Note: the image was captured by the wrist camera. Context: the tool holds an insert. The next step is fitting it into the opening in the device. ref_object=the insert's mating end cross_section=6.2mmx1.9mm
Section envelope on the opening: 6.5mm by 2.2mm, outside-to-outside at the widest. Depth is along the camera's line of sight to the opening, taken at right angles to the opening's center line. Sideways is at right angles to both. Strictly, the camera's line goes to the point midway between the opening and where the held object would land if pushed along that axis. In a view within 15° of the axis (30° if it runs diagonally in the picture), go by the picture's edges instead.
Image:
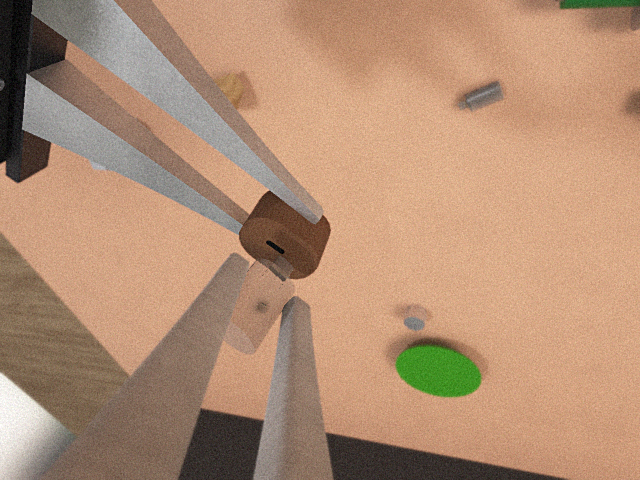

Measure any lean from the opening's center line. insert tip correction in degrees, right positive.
-9
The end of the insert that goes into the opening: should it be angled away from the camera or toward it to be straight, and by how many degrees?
Toward the camera, 3°
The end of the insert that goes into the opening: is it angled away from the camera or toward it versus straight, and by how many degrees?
Away from the camera, 3°
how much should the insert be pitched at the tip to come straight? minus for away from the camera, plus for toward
+3°
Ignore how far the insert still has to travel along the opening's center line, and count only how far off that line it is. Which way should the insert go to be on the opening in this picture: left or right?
left
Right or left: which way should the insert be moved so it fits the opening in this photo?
left
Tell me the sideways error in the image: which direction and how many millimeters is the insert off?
Right, 4.8 mm
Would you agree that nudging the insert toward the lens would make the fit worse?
No
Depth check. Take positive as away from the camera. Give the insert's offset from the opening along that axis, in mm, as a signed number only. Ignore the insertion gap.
+1.1
